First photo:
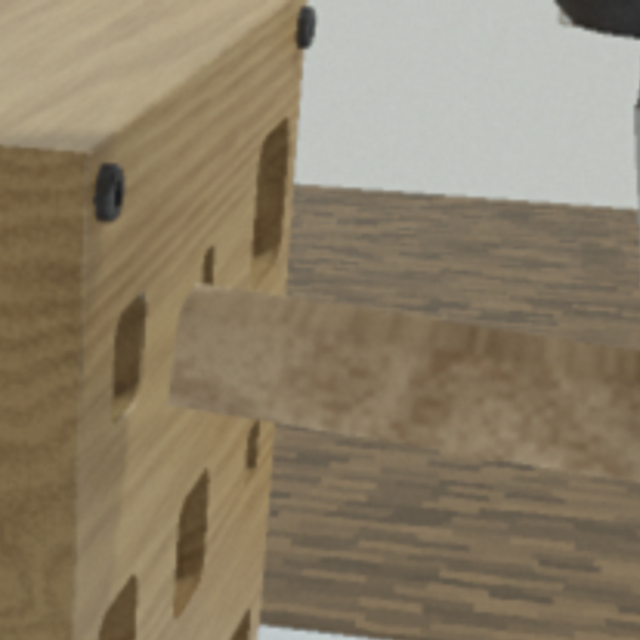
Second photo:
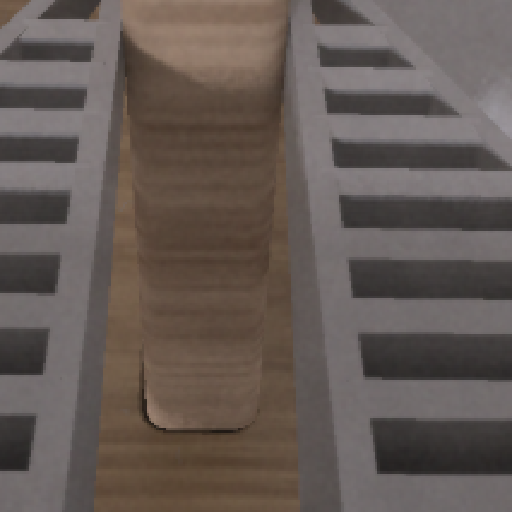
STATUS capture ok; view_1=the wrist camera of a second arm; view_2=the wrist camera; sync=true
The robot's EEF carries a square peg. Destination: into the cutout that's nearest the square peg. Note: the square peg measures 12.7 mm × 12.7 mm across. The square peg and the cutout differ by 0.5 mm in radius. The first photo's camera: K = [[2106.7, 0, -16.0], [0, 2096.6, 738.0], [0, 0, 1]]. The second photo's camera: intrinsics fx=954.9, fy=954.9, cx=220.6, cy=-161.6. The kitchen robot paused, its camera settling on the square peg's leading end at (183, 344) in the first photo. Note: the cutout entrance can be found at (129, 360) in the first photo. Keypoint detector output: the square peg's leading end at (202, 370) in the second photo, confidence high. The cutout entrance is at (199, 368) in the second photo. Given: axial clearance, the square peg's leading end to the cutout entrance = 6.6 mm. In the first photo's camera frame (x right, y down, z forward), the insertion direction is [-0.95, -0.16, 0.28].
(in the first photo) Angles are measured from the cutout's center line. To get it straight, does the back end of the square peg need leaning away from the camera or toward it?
Toward the camera
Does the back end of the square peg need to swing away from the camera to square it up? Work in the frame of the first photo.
No
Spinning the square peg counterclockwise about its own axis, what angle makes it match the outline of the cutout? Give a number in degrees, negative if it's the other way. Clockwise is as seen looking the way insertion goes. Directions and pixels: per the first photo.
0
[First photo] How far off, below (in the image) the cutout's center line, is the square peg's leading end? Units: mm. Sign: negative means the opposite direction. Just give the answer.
-3
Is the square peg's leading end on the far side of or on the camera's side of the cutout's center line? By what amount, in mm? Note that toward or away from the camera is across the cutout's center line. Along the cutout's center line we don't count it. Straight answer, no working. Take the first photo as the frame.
camera's side, 1 mm
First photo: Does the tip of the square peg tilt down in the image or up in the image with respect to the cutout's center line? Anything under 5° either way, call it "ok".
ok
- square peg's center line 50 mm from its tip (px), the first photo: (608, 411)
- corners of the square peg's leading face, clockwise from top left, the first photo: (199, 278), (187, 377), (166, 411), (179, 308)
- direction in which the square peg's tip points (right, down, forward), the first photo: [-0.96, -0.19, 0.20]
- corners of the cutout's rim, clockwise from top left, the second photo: (146, 310), (252, 313), (256, 431), (140, 429)
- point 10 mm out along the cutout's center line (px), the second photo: (203, 332)
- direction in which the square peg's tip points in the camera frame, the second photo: [-0.02, 0.82, 0.58]
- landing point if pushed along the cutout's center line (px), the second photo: (199, 393)
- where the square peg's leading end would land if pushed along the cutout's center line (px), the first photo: (130, 338)
